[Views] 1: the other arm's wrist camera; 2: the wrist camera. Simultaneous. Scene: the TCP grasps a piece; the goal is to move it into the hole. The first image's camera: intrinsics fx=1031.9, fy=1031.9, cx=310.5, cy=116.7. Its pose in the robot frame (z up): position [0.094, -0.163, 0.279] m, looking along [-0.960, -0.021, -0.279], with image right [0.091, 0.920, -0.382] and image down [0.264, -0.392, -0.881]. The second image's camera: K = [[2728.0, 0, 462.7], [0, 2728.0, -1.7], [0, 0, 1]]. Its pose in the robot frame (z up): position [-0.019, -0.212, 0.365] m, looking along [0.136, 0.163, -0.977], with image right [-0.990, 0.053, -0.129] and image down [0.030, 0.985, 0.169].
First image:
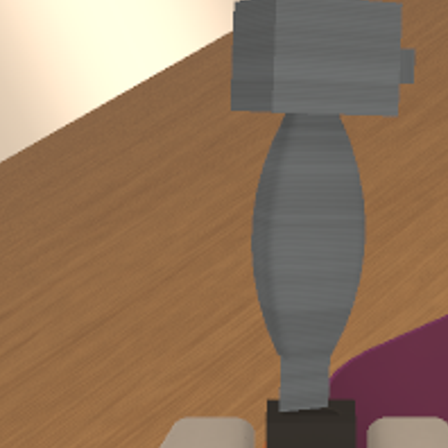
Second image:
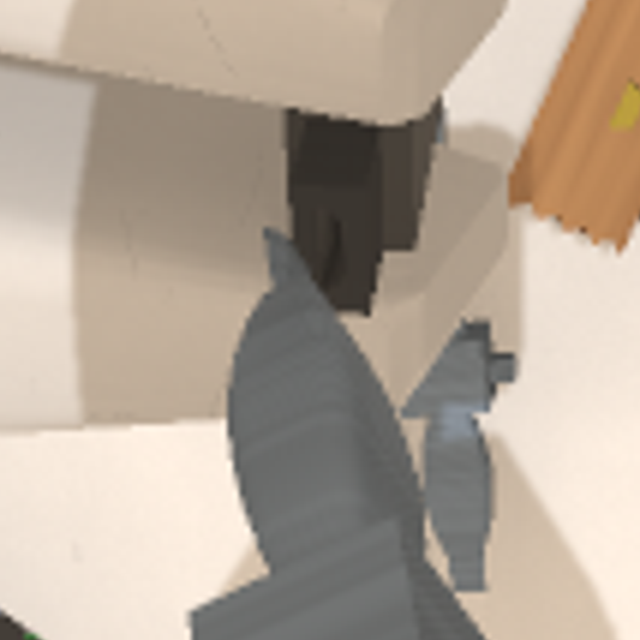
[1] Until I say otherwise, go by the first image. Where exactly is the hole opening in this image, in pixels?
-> (310, 411)
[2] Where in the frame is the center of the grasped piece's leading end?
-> (302, 408)
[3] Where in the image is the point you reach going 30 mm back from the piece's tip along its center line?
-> (313, 83)
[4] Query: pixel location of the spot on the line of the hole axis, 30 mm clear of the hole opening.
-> (310, 103)
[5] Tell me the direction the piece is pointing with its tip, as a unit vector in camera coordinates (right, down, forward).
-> [-0.03, 1.00, 0.01]
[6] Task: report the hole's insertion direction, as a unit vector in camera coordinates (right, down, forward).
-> [0.00, 0.96, 0.27]
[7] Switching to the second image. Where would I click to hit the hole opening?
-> (330, 251)
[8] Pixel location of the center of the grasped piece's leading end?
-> (290, 254)
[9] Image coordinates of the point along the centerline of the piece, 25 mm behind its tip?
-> (349, 608)
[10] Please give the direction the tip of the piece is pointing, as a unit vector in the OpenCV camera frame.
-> [-0.16, -0.56, 0.82]
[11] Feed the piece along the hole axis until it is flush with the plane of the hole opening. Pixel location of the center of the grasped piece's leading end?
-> (294, 237)
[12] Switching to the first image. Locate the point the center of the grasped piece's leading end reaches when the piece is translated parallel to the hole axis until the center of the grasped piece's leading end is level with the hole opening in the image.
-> (302, 421)
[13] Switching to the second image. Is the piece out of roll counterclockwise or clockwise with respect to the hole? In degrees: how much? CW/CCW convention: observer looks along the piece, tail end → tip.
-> counterclockwise, 25.1°
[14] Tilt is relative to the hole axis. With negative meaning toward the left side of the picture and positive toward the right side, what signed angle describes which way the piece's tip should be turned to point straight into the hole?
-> +14.8°
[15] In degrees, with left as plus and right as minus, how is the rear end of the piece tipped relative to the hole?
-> -14.8°
